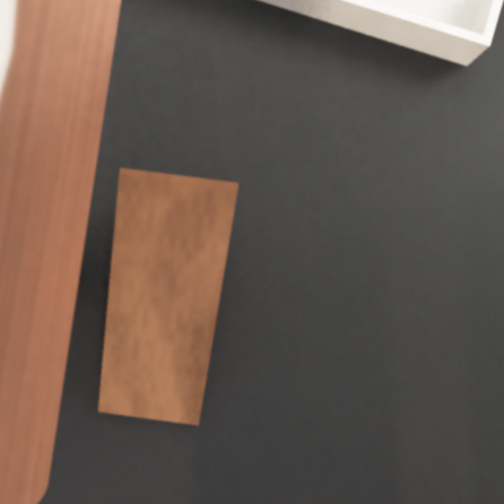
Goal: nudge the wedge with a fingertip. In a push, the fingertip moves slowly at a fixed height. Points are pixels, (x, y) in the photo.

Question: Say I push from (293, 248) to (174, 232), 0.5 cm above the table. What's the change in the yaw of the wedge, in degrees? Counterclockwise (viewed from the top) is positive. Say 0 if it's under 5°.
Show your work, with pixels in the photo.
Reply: In the photo, it goes mostly left.
The center of mass is at (166, 275).
The push's line passes above the center of mass.
Pushing left, above the center of mass, turns it counterclockwise.
Answer: 29
